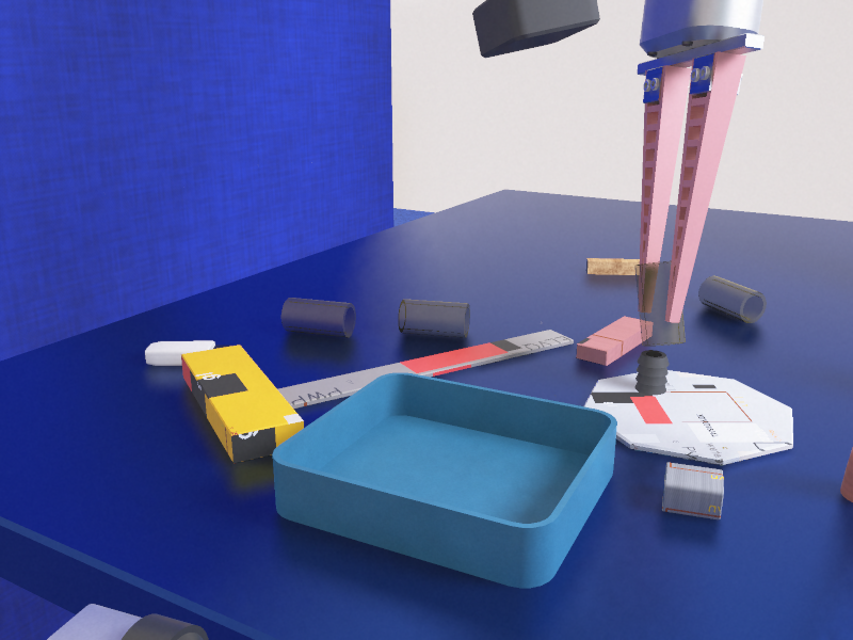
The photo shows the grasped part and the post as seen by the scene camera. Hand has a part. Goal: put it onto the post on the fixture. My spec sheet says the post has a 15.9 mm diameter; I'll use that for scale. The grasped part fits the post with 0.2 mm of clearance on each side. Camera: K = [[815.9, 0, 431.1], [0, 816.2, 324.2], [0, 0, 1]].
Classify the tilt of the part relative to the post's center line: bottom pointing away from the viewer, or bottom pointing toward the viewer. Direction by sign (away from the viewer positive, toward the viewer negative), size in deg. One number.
-16

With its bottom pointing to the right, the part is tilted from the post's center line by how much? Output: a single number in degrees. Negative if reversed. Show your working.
Bottom at (663, 344)
30 mm back along its center line: (658, 285)
If it were straight, that would be at (669, 287)
The difference has a component of 11.2 px to the left
At about 2.07 px/mm, that's 11.2 / 2.07 = 5.4 mm
Its rear end leans asin(5.4 / 30) = 10° that way, so its bottom points to the right
Answer: 10

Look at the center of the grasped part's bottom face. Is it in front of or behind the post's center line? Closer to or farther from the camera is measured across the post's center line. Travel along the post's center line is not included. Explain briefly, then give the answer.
Bottom at (663, 344), post at (653, 354)
Gap along the axis ≈ 5.1 mm
Pushed straight on, it lands at (662, 353)
Its miss has a component of 1.7 px away from the viewer
Scale that way ≈ 0.68 px/mm
Offset = 1.7 / 0.68 = 2.5 mm
Answer: behind
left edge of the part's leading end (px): (642, 345)
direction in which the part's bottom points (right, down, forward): [0.09, 1.00, 0.00]
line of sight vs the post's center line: 70°
